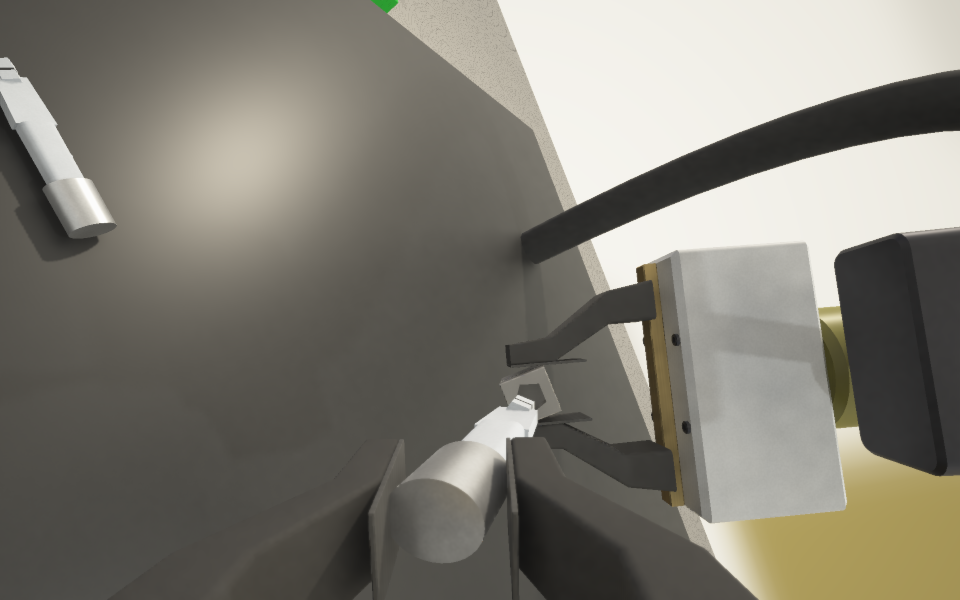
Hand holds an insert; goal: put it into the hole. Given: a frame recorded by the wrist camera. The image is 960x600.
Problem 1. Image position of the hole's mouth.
(530, 397)

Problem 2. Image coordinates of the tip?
(522, 409)

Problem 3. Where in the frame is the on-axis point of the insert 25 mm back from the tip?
(507, 428)

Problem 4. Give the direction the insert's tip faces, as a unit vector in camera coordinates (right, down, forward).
[0.28, -0.03, 0.96]

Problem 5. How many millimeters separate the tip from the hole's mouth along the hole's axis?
Hard to tell from nearly end-on: probably 0 to 18 mm. A side view would help.

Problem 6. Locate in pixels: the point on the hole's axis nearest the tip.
(530, 402)

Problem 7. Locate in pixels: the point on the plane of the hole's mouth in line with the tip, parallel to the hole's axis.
(522, 403)

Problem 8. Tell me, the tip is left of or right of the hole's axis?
left

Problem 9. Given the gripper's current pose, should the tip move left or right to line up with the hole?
right

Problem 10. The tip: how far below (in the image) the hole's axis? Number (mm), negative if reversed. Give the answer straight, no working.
+2.3

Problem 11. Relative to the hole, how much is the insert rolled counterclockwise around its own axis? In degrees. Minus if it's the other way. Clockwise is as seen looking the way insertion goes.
-24

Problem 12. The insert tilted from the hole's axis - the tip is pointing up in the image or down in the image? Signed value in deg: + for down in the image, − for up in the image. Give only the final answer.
-4

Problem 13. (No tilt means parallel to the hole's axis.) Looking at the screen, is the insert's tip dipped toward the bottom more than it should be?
No

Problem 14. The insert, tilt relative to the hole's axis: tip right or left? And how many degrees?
11° right

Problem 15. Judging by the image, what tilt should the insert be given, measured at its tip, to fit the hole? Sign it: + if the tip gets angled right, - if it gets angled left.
-11°
